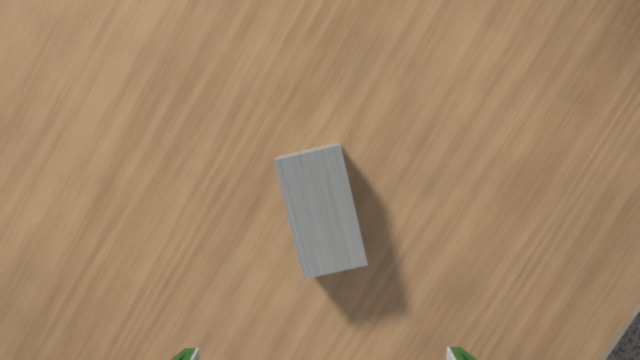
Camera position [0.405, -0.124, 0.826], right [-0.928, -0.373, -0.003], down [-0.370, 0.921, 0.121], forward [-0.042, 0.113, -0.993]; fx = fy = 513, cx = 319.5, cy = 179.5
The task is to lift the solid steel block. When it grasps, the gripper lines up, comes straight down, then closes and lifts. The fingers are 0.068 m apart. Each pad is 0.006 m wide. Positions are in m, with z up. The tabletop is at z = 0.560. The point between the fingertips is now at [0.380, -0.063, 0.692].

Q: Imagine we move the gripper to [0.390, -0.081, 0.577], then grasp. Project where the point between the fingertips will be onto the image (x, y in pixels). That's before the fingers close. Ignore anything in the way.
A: [318, 209]

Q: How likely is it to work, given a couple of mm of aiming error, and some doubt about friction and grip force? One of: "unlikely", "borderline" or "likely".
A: likely
